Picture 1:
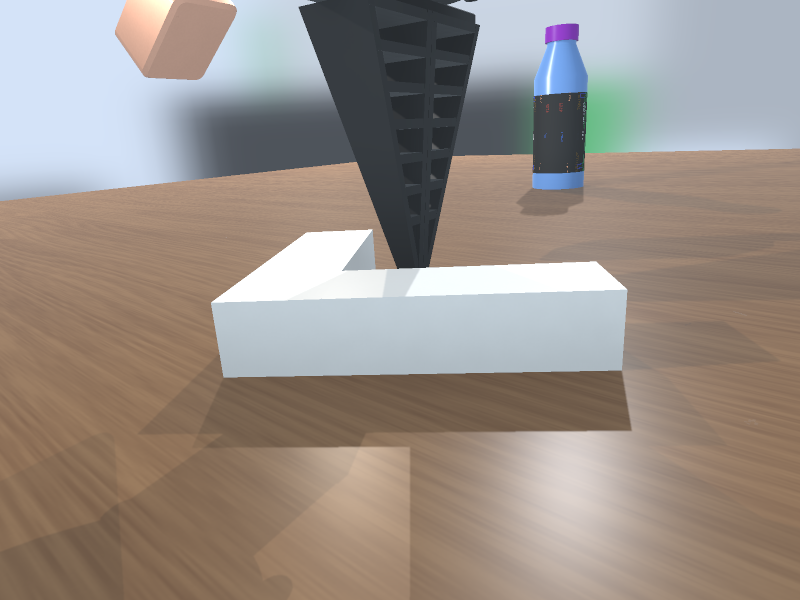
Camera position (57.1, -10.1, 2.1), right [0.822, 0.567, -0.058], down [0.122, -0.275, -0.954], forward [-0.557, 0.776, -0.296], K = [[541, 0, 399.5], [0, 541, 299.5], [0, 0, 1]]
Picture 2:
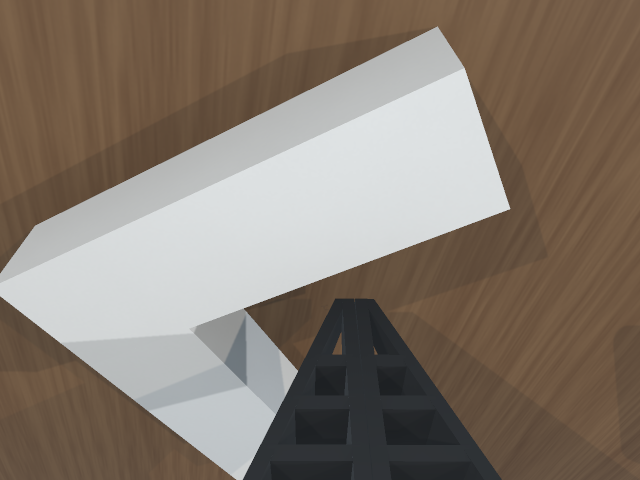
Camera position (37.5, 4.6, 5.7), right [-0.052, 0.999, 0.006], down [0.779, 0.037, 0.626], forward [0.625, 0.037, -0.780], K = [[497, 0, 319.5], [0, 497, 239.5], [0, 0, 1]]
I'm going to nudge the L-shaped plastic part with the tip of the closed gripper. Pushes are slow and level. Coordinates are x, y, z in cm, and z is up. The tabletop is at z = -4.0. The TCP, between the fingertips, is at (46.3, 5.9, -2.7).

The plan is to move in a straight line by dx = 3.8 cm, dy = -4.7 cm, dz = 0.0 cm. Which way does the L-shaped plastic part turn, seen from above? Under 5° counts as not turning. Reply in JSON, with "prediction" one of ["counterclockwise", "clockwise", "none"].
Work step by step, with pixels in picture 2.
The push goes from (353, 309) to (178, 395).
In picture 2, it goes mostly left.
The center of mass is at (236, 306). Projected to the push's height, it's at (235, 312).
The push's line passes below the center of mass.
Pushing left, below the center of mass, turns it clockwise.
Answer: {"prediction": "clockwise"}

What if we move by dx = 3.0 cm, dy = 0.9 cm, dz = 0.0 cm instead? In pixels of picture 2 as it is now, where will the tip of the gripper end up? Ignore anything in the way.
(373, 383)

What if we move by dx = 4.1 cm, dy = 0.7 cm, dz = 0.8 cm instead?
(367, 431)

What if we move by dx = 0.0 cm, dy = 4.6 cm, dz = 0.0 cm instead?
(539, 314)

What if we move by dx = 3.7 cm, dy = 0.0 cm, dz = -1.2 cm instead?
(340, 362)

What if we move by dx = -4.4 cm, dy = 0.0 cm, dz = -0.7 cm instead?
(372, 133)

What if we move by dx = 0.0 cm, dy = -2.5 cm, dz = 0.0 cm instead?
(252, 306)
